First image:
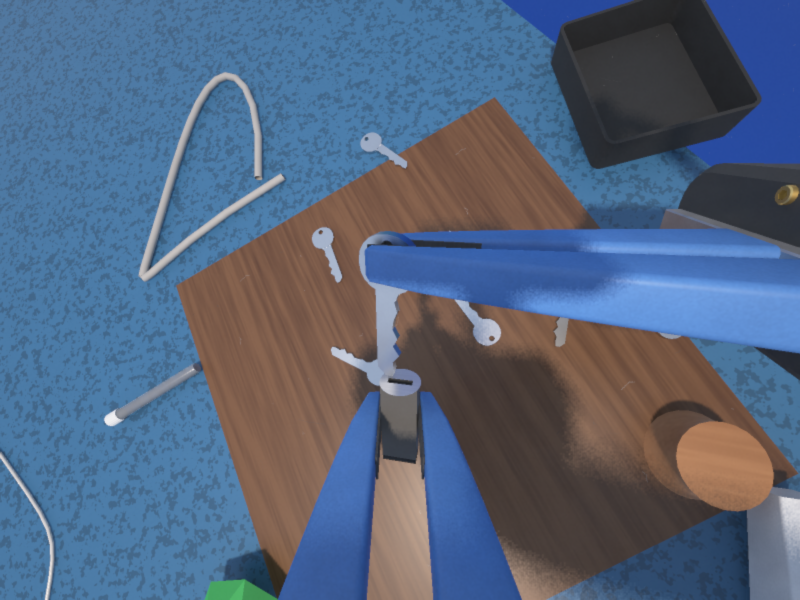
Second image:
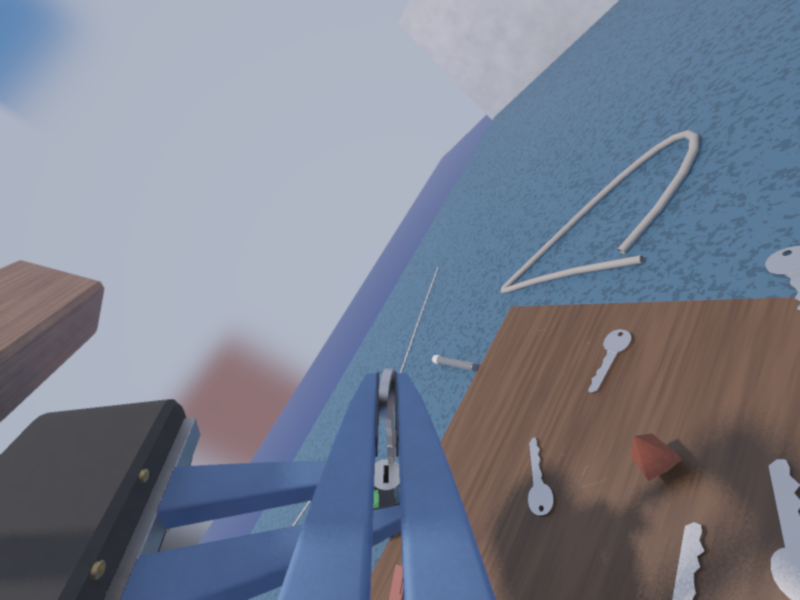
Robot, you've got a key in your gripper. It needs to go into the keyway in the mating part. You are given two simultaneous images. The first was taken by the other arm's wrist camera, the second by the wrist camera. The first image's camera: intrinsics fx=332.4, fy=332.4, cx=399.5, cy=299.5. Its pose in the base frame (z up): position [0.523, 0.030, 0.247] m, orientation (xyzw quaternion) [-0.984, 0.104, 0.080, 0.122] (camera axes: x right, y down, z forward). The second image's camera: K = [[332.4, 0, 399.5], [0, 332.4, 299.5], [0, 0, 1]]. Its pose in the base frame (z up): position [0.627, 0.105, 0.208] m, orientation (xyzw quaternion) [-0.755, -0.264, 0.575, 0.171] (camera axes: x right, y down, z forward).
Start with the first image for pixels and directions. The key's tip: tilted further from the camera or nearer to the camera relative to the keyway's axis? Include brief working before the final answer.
If it were straight, the key would be seen about 52° from end-on
It's seen about 49° from end-on
Its rear end leans 52 - 49 = 3° nearer to the camera, so its tip points further from the camera
Final answer: Further

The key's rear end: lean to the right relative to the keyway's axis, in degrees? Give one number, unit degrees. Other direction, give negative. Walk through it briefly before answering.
Tip at [390, 373]
50 mm back along its center line: [389, 238]
If it were straight, that would be at [387, 236]
The difference has a component of 2.3 px to the right
At about 3.45 px/mm, that's 2.3 / 3.45 = 0.7 mm
Its rear end leans asin(0.7 / 50) = 1° that way, so its tip points to the left
Final answer: 1

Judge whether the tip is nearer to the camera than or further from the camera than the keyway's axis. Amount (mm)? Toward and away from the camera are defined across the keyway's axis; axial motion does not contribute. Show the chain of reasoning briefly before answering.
The first image: tip at [390, 373], keyway at [400, 381]
The second image: tip at [391, 463], keyway at [386, 473]
Let g be the gap along the axis, d the offset away from the first image's camera, and s the offset to the right in the first image
s ≈ -3.5 mm
In the first image it looks 2.8 mm out along the axis: 0.77 g + 0.63 d + 0.01 s = 2.8
In the second image it looks 2.5 mm across the axis (right is positive): 0.98 d + 0.21 s = 2.5
Solving: g = 1.0 mm, d = 3.3 mm
Final answer: 3.3 mm further

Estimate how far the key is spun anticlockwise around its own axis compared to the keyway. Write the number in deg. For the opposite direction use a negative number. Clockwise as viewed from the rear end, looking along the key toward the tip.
-11

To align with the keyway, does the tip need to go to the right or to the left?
Right

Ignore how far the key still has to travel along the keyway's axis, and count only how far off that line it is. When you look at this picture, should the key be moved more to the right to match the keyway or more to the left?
right

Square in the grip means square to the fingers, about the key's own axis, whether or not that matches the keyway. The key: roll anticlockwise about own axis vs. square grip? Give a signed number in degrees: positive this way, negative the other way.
-11
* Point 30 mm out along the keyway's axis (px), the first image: [399, 305]
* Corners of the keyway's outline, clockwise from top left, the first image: [388, 377], [413, 380], [412, 385], [387, 382]
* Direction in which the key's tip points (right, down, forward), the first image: [-0.01, 0.88, 0.47]
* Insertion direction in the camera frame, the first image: [0.01, 0.90, 0.43]
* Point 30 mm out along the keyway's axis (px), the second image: [386, 424]
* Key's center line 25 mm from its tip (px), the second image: [389, 424]
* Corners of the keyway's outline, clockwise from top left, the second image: [383, 465], [389, 464], [389, 483], [383, 483]
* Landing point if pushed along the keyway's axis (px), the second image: [391, 465]
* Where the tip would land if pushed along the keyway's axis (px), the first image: [390, 375]
